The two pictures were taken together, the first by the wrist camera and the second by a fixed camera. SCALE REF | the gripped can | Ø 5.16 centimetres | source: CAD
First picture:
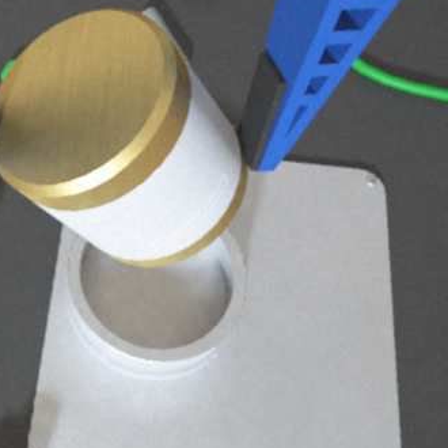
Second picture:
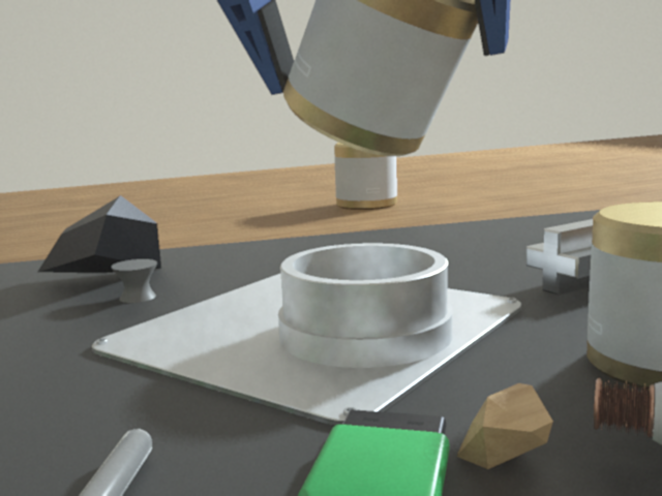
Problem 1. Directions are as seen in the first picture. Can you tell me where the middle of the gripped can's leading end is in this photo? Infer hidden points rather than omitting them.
(161, 185)
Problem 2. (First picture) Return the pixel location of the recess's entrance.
(155, 271)
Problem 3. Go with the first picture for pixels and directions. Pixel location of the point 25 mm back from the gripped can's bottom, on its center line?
(123, 147)
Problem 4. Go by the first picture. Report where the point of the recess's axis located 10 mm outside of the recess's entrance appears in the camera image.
(157, 264)
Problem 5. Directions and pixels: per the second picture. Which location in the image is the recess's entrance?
(363, 261)
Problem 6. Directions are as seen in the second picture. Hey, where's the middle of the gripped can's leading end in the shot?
(350, 122)
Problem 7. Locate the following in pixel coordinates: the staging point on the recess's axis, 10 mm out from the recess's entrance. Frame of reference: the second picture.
(362, 235)
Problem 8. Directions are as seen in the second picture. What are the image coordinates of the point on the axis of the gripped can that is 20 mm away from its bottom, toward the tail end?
(372, 69)
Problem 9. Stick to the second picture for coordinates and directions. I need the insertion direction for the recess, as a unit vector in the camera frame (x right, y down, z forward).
[0.04, 0.97, 0.22]
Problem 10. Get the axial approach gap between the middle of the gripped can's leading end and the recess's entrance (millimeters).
53
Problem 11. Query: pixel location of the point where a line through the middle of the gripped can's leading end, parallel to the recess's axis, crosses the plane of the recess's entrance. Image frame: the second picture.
(355, 268)
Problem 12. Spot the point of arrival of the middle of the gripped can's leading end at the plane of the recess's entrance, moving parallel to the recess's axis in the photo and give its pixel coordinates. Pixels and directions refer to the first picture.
(148, 242)
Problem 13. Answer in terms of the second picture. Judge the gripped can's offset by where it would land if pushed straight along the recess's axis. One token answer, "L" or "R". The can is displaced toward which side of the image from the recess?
L
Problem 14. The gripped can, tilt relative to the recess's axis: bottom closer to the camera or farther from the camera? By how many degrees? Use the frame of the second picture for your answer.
17 degrees farther
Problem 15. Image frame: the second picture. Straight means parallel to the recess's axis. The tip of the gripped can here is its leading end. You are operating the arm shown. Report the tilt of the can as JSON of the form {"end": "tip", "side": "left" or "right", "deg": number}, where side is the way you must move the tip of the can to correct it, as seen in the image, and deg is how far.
{"end": "tip", "side": "right", "deg": 23}
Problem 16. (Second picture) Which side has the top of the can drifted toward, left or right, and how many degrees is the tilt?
Right, 23°
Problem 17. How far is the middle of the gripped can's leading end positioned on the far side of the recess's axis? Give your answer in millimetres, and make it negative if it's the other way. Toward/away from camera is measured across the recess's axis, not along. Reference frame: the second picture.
-11
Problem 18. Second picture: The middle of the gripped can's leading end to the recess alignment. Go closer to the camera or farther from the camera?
farther
